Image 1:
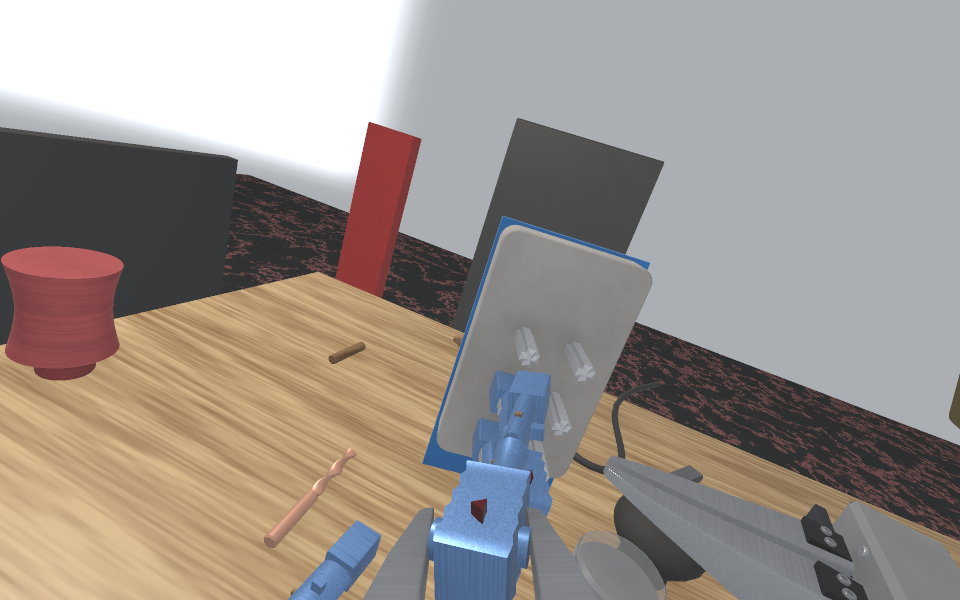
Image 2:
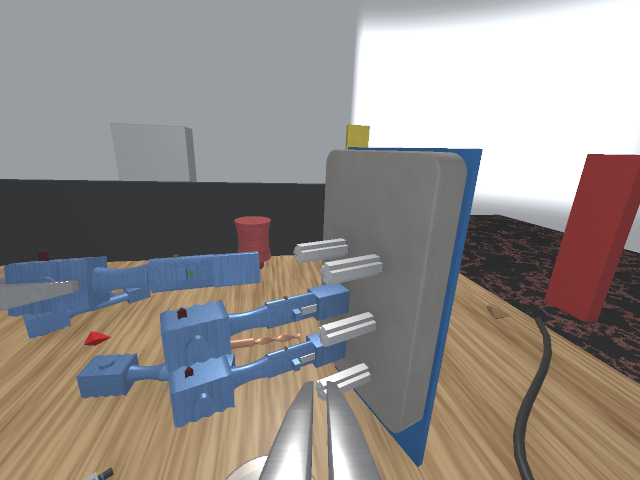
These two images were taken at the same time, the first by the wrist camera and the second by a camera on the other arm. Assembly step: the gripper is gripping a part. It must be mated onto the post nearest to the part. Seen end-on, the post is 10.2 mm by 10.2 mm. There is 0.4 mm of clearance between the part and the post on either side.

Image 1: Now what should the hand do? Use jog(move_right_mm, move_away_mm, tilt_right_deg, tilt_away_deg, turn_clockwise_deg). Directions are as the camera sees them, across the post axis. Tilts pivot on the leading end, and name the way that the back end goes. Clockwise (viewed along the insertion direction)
jog(1.4, -3.4, 14, 6, 17)
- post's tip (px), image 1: (529,359)
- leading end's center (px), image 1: (533,387)
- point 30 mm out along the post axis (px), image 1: (536,388)
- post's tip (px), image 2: (295,254)
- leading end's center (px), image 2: (259,266)
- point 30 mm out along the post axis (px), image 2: (244,261)
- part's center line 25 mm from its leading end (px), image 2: (210,270)
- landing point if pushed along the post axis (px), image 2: (296,260)
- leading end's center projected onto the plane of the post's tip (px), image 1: (528,366)
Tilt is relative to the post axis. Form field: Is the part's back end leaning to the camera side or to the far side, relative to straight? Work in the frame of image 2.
The back end leans 15° to the far side.
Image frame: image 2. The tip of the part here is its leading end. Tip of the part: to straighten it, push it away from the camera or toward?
Away
